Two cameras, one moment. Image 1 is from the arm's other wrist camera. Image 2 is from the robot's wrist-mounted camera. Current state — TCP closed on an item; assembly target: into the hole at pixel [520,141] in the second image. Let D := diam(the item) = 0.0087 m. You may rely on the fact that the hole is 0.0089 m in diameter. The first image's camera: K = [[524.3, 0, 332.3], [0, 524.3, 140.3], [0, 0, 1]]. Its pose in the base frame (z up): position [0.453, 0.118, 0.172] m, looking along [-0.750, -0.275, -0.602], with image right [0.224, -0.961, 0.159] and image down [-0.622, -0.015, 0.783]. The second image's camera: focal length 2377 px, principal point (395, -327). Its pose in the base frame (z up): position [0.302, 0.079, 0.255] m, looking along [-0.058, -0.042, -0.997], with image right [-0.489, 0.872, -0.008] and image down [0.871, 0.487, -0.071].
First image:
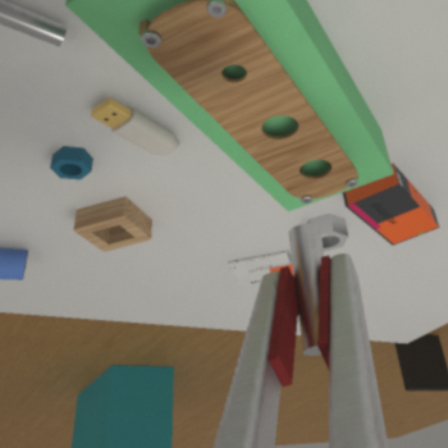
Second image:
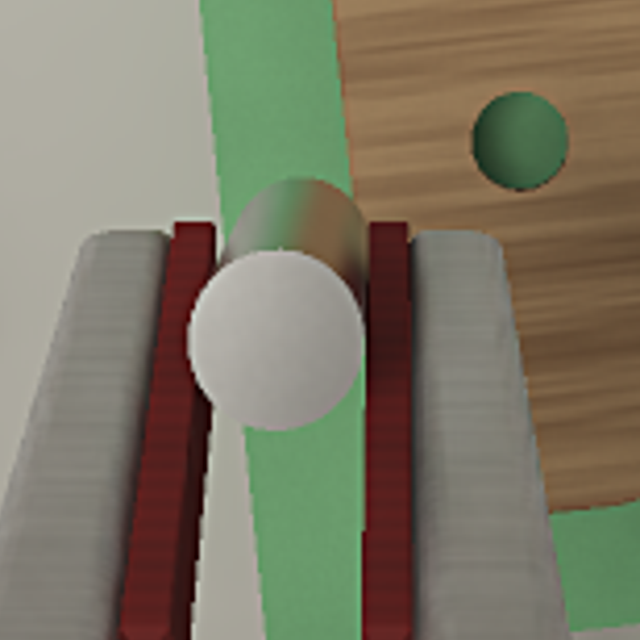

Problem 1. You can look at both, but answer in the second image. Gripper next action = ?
Move the item 16.7 mm right and 1.6 mm down in the image. Then slide it straight in.
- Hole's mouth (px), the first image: (234, 73)
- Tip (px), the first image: (304, 231)
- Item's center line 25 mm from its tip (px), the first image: (317, 322)
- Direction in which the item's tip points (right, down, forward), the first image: [-0.16, -0.80, 0.58]
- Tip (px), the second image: (301, 247)
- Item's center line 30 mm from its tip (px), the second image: (277, 333)
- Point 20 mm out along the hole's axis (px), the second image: (530, 171)
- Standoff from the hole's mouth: 67.0 mm
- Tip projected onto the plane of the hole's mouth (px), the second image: (336, 123)
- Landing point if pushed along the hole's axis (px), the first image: (280, 62)
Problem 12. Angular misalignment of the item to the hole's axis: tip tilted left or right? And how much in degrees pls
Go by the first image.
0 degrees
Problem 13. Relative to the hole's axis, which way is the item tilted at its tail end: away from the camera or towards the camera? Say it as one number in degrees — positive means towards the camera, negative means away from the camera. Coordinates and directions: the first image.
-2
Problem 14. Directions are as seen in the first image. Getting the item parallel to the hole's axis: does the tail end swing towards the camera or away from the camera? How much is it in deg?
Towards, 2 degrees
